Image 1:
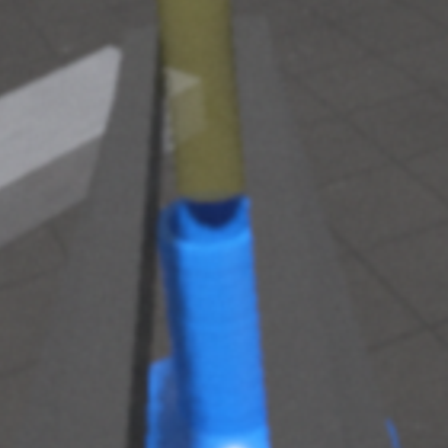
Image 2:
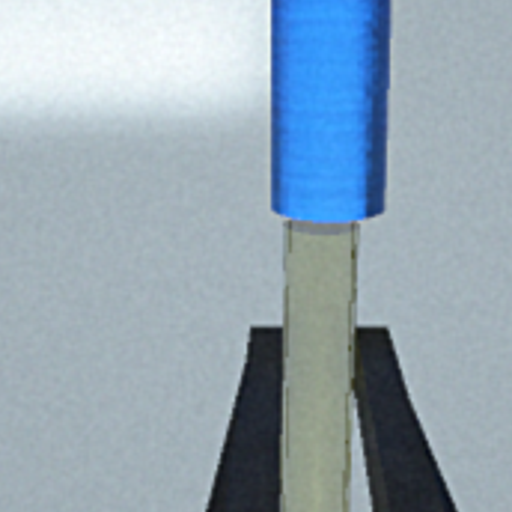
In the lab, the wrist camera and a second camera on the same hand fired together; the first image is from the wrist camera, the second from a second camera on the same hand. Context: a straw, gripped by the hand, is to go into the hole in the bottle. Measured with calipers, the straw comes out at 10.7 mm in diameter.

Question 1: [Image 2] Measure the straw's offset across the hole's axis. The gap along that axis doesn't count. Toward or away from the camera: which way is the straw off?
Away from the camera
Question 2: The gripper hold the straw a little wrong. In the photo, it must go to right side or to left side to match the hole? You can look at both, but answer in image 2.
Right side
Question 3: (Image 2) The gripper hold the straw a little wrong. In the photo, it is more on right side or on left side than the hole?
Left side
